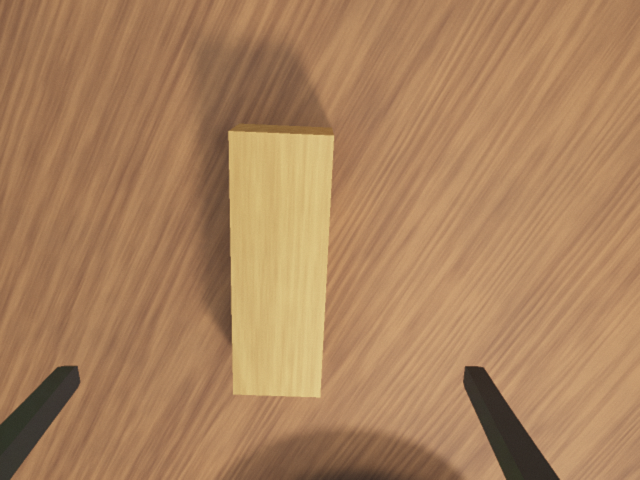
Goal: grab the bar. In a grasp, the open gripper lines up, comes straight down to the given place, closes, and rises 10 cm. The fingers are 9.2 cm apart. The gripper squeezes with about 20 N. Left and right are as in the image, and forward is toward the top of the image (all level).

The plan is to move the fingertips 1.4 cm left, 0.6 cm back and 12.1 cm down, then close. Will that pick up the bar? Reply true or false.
true

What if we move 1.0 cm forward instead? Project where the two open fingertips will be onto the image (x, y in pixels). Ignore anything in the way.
[72, 337] and [467, 338]

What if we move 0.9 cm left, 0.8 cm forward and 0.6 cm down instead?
[48, 331] and [423, 331]
